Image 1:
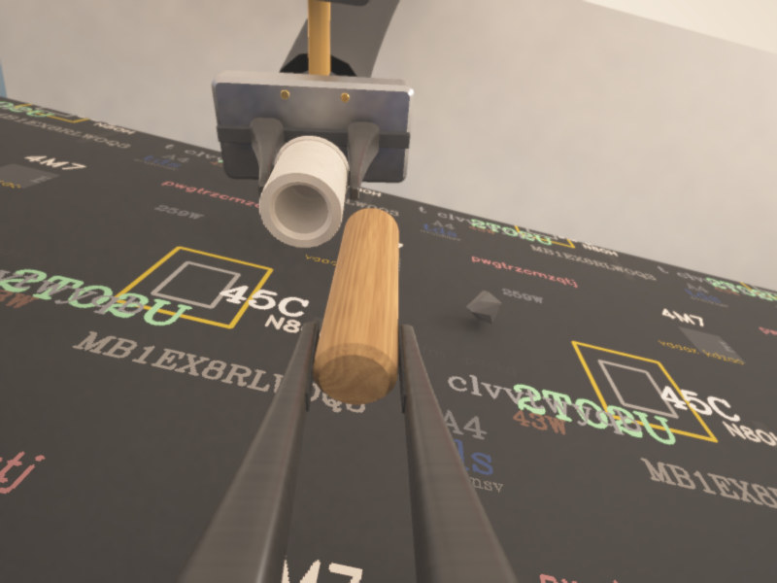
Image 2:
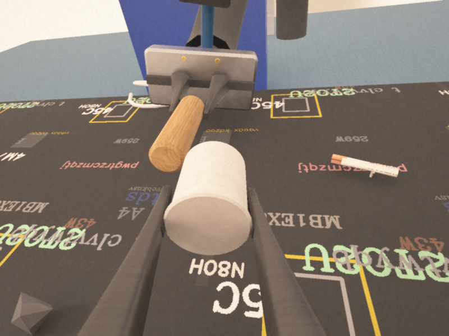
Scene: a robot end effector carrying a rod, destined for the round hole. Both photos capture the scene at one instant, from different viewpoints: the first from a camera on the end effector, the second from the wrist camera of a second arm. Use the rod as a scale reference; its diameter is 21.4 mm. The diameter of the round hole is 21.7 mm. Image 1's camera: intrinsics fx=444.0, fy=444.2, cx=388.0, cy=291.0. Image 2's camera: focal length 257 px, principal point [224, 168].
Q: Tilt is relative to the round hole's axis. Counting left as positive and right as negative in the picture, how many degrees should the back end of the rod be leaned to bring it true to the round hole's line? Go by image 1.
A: -3°

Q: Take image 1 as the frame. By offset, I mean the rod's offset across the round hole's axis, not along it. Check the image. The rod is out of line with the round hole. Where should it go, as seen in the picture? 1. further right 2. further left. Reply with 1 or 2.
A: 2
